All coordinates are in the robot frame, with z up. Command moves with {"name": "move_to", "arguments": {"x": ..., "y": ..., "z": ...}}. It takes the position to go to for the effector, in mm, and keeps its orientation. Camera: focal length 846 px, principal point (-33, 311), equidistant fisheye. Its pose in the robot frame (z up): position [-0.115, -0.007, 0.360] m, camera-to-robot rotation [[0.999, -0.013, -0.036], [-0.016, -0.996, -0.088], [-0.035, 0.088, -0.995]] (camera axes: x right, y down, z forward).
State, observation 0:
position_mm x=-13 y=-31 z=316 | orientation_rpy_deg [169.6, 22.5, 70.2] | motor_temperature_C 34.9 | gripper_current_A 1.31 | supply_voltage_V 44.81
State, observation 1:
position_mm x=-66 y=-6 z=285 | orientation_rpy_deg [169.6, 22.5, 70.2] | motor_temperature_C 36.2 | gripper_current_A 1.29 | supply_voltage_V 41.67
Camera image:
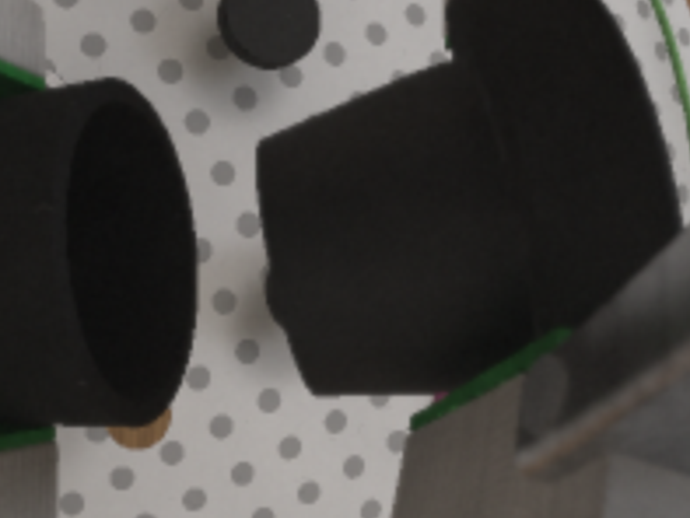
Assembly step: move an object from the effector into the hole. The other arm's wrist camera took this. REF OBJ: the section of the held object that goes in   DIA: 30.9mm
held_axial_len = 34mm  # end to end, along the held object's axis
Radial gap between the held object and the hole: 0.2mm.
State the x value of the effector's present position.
-66
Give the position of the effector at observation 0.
x=-13 y=-31 z=316
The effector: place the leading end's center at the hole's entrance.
{"name": "move_to", "arguments": {"x": -81, "y": -5, "z": 279}}
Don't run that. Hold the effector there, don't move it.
{"name": "move_to", "arguments": {"x": -66, "y": -6, "z": 285}}
